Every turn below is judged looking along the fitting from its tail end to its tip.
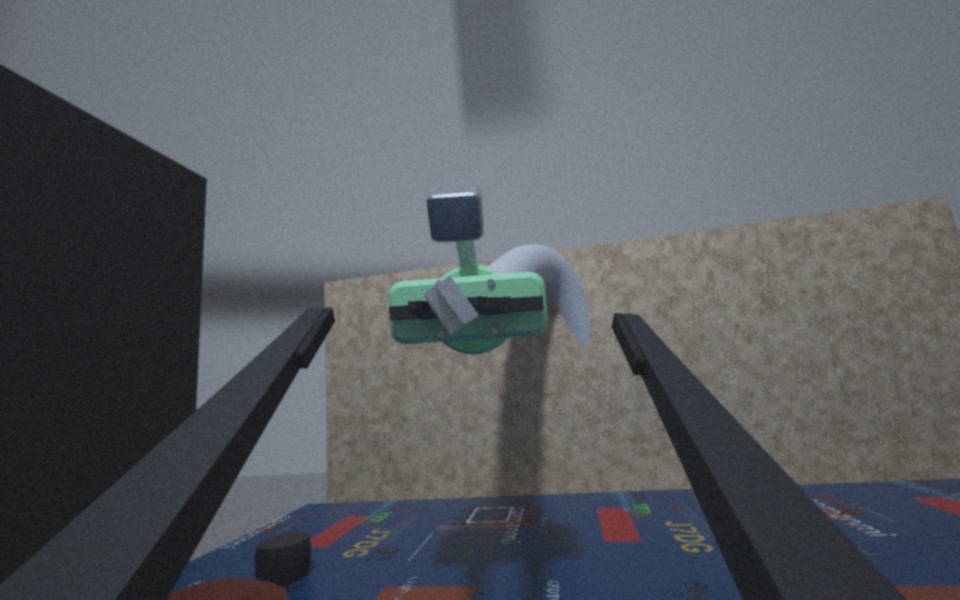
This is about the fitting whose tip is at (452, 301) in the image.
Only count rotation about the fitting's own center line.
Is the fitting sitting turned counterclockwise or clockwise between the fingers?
Clockwise
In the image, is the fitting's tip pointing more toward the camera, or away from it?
Toward
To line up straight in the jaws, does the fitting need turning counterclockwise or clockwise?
Counterclockwise
